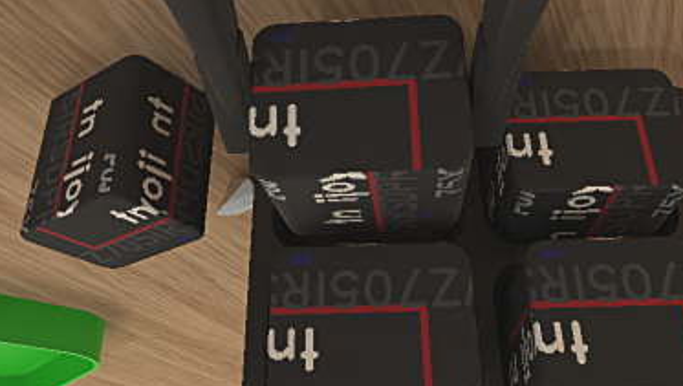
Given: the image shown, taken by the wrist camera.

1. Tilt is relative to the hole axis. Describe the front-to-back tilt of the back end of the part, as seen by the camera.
Leaning toward the camera

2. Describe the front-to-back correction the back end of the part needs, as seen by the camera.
Leaning away from the camera

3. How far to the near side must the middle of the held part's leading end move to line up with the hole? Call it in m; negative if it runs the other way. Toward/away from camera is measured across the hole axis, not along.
-0.0025

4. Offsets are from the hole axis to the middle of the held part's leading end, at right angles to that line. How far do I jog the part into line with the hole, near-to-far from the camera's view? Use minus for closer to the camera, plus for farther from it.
+2.5 mm

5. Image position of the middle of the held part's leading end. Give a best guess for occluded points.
(370, 167)

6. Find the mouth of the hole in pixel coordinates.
(367, 177)

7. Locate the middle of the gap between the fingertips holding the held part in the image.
(363, 136)

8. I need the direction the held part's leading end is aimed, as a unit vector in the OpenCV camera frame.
[0.07, 0.35, 0.93]

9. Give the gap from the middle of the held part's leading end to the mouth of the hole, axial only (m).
0.0098

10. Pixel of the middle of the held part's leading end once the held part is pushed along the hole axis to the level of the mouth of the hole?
(371, 185)

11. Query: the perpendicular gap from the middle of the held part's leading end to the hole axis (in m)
0.0026
